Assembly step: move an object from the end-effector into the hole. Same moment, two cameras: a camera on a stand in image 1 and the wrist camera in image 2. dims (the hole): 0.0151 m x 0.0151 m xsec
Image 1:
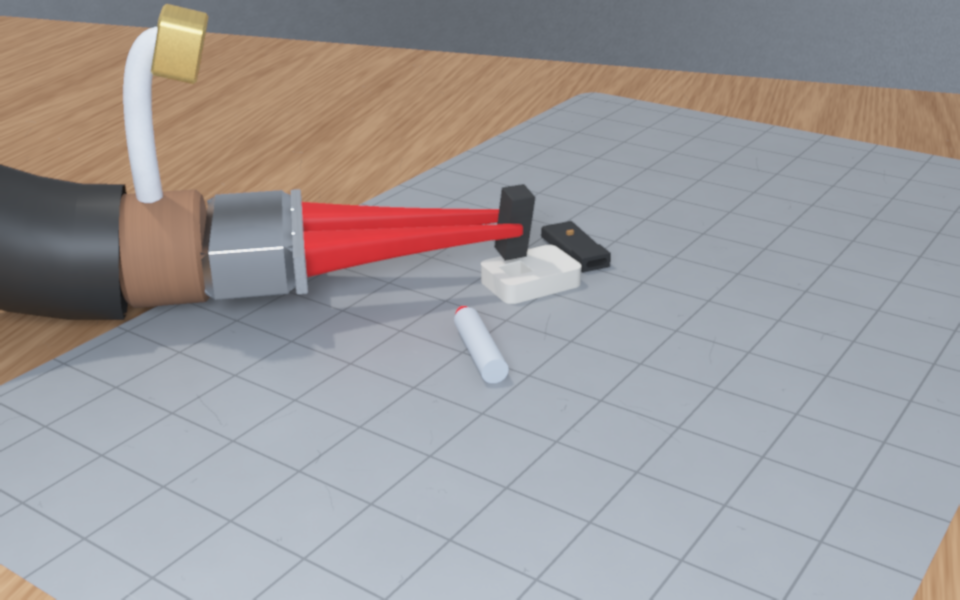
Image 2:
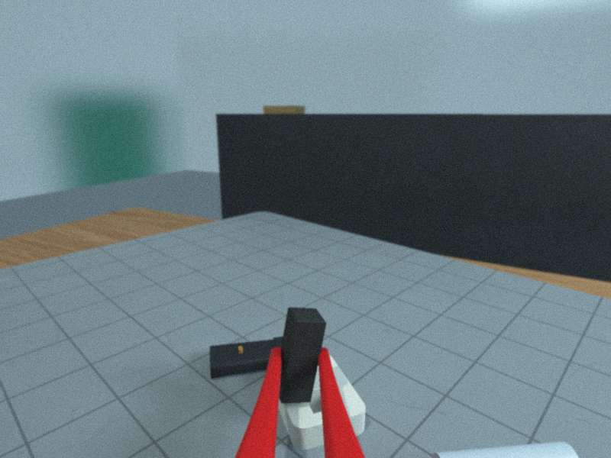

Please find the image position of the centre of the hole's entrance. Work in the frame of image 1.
(515, 268)

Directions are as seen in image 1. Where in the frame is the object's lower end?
(510, 252)

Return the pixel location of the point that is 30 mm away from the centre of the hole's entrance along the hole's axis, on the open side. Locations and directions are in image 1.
(515, 221)

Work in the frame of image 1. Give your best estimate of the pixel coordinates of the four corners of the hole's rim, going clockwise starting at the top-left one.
(498, 266), (520, 260), (533, 270), (510, 276)

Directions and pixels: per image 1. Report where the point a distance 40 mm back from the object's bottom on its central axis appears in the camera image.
(518, 195)

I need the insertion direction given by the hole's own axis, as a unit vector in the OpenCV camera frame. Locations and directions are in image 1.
[0.01, 0.88, 0.47]

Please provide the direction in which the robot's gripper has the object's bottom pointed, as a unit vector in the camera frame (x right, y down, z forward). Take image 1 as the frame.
[-0.10, 0.80, 0.60]

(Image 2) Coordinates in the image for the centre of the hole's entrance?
(322, 398)

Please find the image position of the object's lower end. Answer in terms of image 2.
(291, 394)

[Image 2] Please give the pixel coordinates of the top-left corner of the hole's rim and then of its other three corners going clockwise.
(303, 392), (330, 385), (342, 405), (313, 413)

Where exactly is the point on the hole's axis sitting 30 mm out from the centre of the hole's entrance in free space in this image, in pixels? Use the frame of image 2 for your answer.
(323, 346)

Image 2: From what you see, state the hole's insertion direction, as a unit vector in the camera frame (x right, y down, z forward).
[0.00, 0.96, 0.28]

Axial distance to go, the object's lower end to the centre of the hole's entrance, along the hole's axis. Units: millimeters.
3.1 mm

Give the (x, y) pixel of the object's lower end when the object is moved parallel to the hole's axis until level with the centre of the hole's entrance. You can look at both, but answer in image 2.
(291, 399)

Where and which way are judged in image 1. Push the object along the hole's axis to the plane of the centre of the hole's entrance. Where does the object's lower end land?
(510, 257)

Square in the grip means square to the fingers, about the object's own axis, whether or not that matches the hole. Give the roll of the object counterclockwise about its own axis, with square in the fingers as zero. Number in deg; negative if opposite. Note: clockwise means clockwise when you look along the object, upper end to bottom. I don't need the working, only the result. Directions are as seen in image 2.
16

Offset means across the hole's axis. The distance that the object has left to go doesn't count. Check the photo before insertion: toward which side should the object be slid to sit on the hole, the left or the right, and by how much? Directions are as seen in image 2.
The right, 15.1 mm

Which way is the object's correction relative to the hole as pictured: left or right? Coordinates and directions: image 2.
Right

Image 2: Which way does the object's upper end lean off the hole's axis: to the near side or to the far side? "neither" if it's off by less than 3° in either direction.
far side

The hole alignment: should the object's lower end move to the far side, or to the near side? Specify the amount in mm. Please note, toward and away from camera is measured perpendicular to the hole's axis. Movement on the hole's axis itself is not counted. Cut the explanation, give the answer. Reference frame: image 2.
far side, 0.8 mm

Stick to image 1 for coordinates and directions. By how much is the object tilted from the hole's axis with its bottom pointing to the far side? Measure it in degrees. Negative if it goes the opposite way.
9
